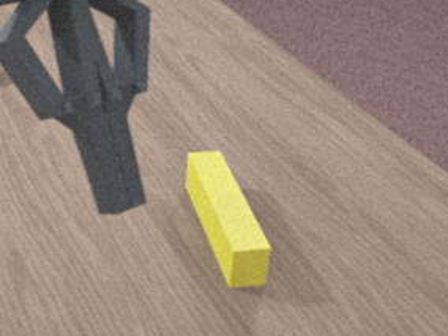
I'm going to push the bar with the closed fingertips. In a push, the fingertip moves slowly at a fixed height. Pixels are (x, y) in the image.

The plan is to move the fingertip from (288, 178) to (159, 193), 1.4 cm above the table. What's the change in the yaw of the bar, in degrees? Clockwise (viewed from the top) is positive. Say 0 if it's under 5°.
-47
